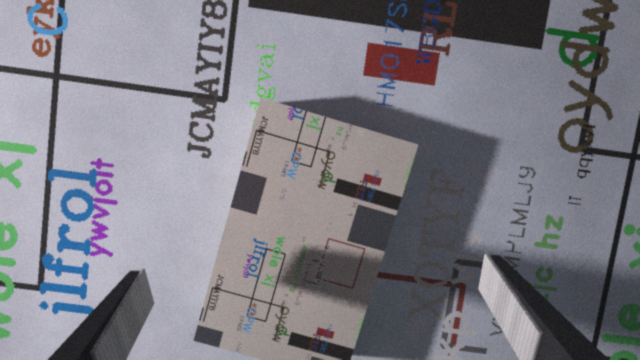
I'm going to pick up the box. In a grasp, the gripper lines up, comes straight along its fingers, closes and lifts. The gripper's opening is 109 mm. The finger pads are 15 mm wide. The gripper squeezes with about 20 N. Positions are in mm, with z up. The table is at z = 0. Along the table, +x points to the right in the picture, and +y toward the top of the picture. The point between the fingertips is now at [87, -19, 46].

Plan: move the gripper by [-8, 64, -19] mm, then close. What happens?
The fingers miss it, and close on air.

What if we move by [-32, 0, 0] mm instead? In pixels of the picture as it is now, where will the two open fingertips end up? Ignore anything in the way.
[51, 286] and [384, 271]

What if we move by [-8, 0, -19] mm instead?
[149, 268] and [439, 255]
